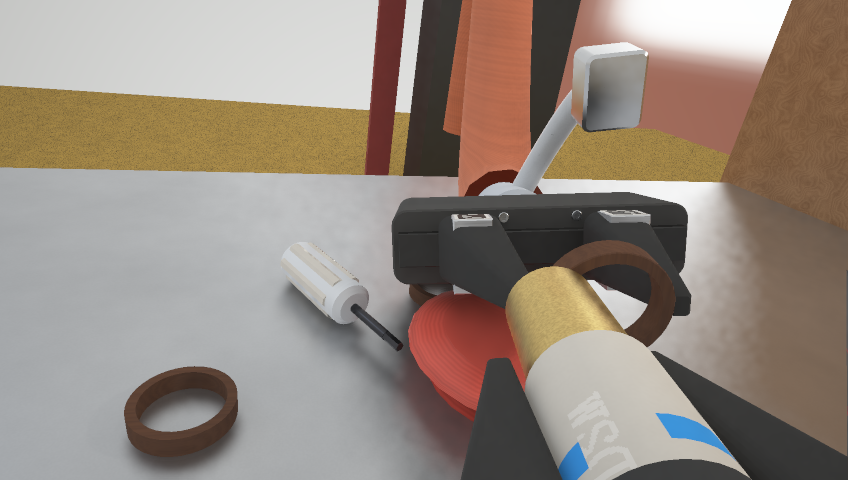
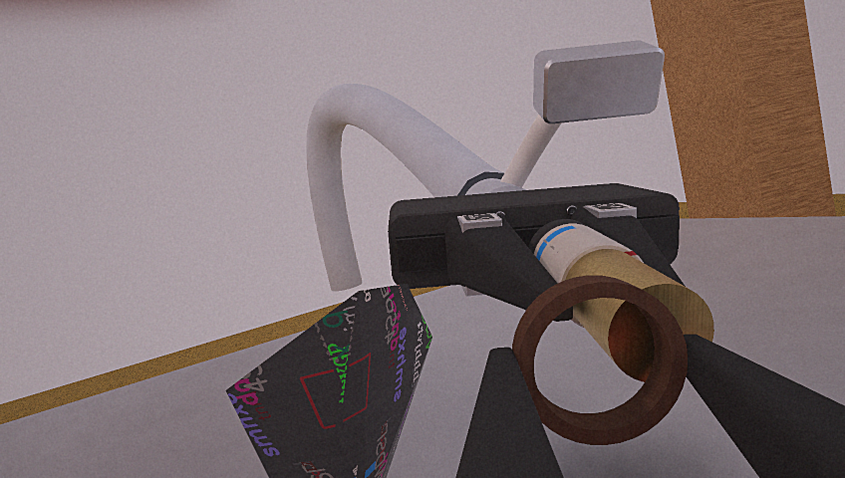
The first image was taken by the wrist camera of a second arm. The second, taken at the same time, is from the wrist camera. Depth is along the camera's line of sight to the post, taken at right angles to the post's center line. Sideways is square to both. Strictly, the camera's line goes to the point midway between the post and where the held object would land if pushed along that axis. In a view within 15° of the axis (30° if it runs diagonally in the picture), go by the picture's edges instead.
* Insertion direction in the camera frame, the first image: [0.00, 0.33, -0.94]
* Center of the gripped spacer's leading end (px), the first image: (609, 311)
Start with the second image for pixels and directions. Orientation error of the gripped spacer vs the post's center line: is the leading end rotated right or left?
Left
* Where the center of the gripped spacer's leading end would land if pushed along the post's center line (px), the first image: (611, 313)
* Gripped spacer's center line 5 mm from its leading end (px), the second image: (597, 359)
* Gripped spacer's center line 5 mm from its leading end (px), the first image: (603, 301)
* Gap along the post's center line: 2 mm
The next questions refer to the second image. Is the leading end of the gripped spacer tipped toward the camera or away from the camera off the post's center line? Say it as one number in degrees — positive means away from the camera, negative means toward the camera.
3.9
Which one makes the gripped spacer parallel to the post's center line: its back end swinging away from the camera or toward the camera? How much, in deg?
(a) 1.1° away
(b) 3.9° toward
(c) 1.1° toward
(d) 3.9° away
d
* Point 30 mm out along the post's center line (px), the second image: (739, 399)
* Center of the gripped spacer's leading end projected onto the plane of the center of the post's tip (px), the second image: (587, 349)
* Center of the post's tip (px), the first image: (550, 307)
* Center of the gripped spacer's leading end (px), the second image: (590, 352)
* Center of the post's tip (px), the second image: (661, 334)
